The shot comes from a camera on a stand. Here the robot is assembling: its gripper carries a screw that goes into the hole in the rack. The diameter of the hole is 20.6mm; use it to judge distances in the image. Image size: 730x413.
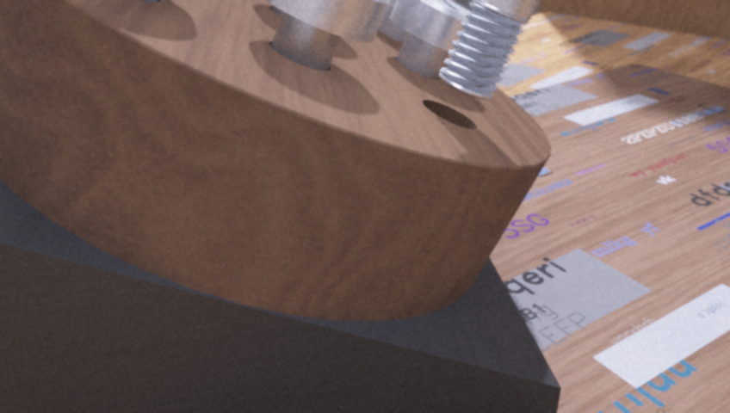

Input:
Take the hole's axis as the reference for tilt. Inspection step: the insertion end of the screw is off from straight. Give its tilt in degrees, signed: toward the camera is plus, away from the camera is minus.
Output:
-2°
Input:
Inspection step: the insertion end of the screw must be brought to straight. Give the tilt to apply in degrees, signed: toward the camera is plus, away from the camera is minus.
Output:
2°
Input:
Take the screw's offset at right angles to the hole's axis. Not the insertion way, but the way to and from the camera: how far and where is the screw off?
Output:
2.4 mm too close to the camera
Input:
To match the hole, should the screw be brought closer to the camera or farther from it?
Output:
Farther
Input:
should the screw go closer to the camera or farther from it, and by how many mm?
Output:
farther from the camera, 2.4 mm
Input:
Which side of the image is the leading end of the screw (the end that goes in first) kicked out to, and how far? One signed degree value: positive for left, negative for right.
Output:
-3°
